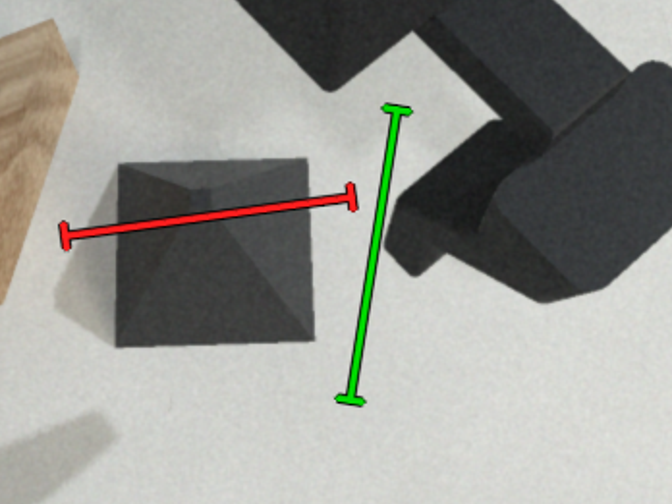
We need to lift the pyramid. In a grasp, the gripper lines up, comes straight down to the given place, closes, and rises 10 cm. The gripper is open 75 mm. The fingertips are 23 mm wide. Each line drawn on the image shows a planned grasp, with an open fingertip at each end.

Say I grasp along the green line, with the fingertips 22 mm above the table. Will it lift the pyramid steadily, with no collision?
No
